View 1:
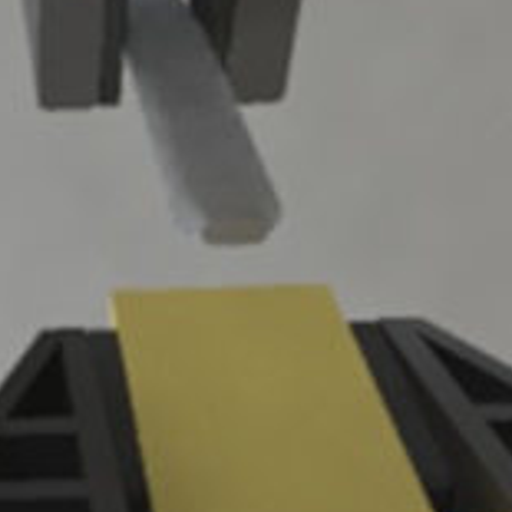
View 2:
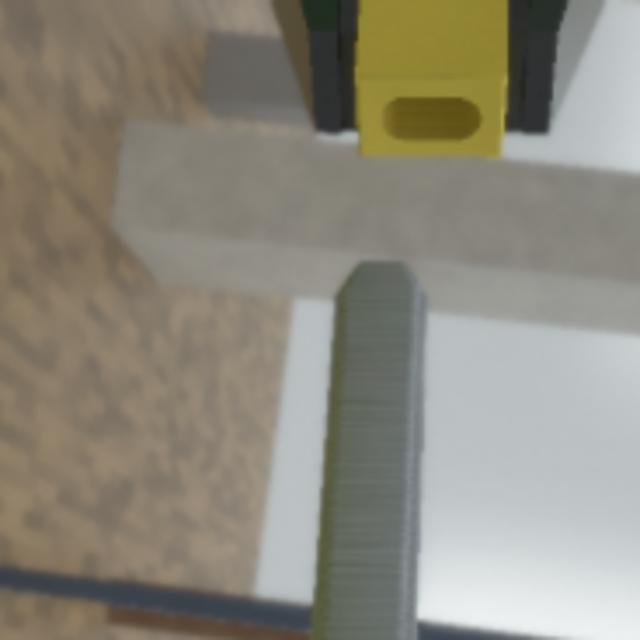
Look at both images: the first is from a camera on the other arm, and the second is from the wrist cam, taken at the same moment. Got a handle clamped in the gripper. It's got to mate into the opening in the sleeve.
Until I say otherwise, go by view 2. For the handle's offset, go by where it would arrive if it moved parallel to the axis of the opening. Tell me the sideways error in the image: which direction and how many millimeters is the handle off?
Left, 4.0 mm
